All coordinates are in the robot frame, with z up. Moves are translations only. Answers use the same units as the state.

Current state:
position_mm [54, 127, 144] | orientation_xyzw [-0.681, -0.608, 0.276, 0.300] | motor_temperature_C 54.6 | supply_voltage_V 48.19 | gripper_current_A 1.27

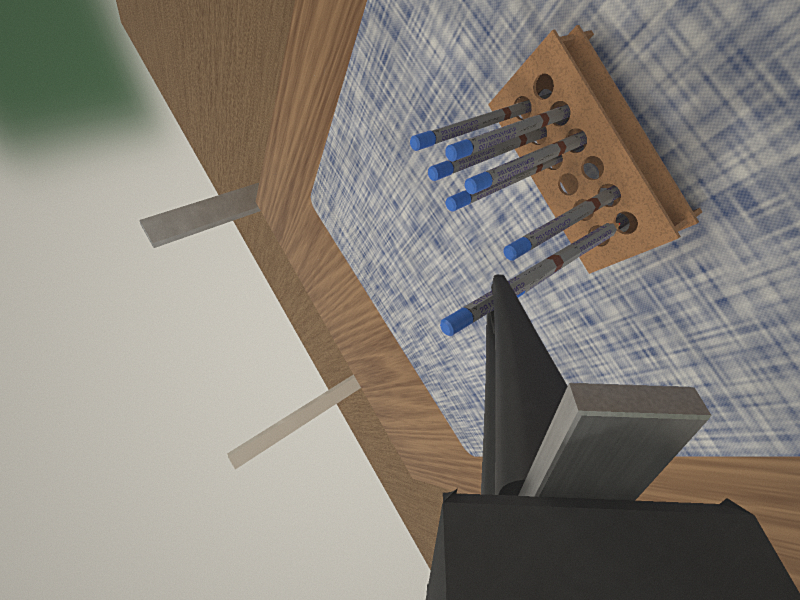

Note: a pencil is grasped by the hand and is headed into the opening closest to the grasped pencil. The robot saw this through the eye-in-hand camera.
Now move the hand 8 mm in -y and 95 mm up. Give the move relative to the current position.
[0, -8, 95]

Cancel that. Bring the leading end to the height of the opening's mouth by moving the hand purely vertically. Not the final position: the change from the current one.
[0, 0, -11]
